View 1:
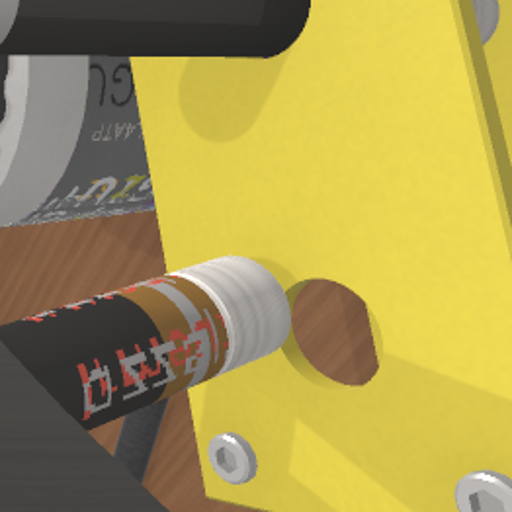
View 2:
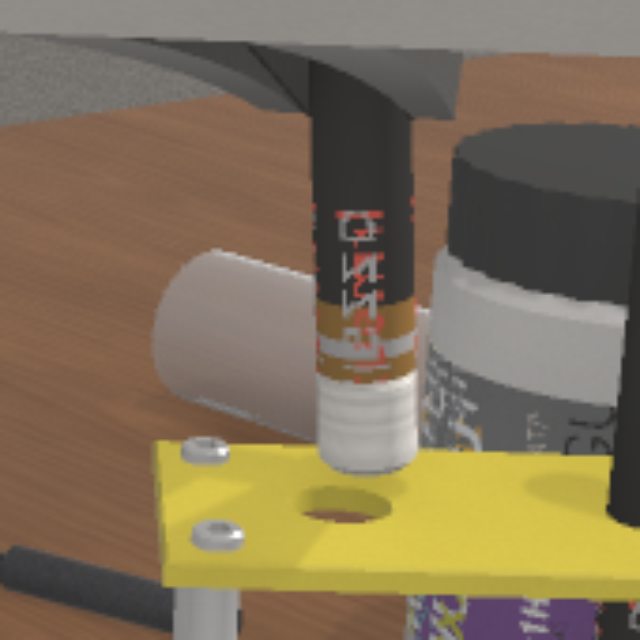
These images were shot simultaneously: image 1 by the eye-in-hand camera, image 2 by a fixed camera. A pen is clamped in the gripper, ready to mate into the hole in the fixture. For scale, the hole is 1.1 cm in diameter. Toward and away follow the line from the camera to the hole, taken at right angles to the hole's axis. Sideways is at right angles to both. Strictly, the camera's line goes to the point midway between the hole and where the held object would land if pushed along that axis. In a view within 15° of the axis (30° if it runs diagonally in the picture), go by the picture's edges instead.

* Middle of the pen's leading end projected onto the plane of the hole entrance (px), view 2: (366, 485)

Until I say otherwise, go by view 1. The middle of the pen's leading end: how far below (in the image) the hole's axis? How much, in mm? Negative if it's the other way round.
-4.5

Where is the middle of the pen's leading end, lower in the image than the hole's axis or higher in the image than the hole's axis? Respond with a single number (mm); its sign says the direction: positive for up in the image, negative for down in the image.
4.5
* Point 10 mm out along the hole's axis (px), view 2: (347, 414)

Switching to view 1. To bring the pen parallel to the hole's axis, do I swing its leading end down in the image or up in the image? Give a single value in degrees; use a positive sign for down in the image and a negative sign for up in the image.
6
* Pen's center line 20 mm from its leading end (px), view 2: (364, 283)
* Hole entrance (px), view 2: (340, 504)
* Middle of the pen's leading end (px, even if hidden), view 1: (247, 303)
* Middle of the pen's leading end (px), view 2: (368, 461)

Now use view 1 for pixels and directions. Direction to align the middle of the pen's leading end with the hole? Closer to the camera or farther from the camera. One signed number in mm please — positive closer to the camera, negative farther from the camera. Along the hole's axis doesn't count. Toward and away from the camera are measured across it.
5.3

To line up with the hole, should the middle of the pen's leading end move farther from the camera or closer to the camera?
Closer
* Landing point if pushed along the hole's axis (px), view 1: (264, 300)
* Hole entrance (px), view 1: (326, 334)
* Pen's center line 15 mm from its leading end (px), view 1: (150, 338)

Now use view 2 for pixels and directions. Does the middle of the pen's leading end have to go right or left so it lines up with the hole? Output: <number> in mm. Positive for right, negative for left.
-2.6
